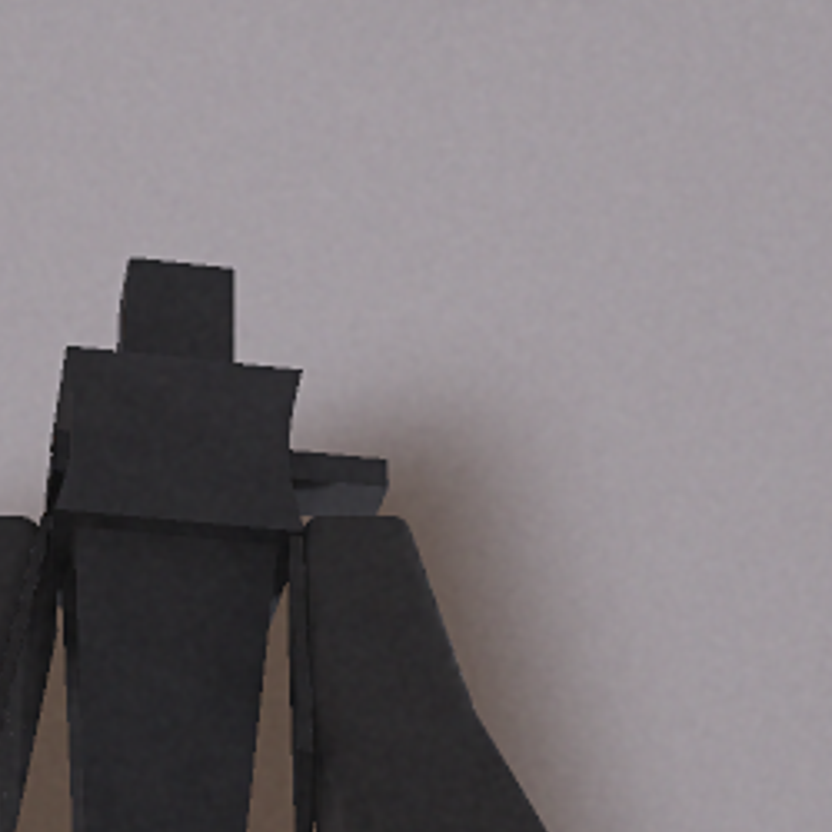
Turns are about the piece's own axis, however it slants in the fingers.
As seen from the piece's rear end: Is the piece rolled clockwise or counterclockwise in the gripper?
Clockwise

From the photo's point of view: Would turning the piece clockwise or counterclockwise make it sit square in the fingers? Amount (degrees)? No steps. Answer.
Counterclockwise, 10°

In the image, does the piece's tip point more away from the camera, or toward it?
Away

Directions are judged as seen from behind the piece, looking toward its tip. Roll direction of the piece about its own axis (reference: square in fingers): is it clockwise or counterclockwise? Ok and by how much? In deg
Clockwise, 10°

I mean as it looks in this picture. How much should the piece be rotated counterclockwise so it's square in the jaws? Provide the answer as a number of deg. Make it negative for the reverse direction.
10
